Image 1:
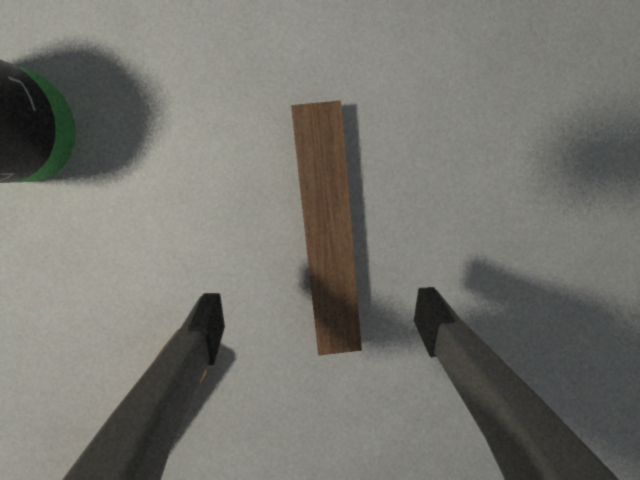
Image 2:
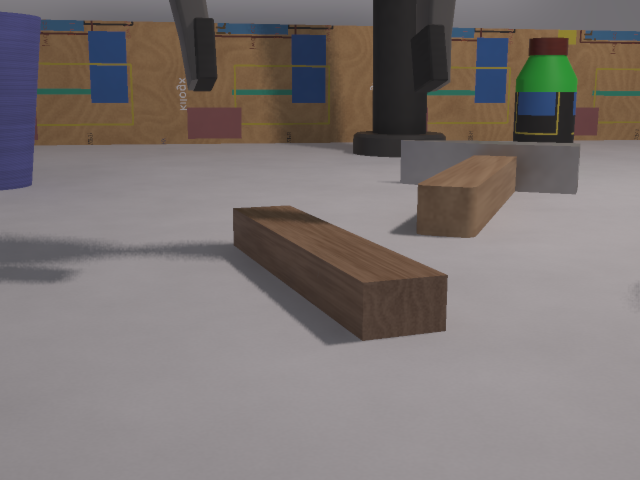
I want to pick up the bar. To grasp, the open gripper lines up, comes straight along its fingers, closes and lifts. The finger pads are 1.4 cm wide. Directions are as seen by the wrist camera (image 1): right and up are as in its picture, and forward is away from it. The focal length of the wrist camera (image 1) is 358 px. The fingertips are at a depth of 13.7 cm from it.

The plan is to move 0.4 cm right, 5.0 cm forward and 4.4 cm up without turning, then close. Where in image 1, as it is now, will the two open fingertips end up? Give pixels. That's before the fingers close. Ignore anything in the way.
(256, 206) and (397, 203)

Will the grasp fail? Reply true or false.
false
